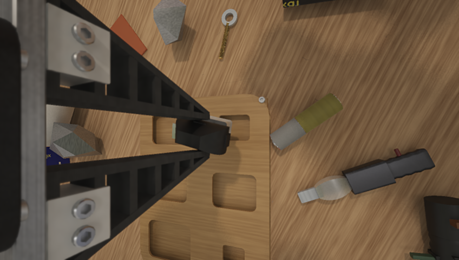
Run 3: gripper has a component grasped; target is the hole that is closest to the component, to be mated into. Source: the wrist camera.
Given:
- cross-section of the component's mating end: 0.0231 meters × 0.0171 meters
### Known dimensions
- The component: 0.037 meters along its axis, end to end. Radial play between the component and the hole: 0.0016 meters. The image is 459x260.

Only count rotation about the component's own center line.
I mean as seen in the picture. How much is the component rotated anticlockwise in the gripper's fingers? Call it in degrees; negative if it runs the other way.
-13.6
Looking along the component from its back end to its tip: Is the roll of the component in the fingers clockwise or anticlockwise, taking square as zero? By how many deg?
13.6° clockwise
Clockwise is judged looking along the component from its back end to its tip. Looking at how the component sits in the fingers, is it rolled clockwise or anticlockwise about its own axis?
clockwise
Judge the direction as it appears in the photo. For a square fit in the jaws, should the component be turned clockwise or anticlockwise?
anticlockwise
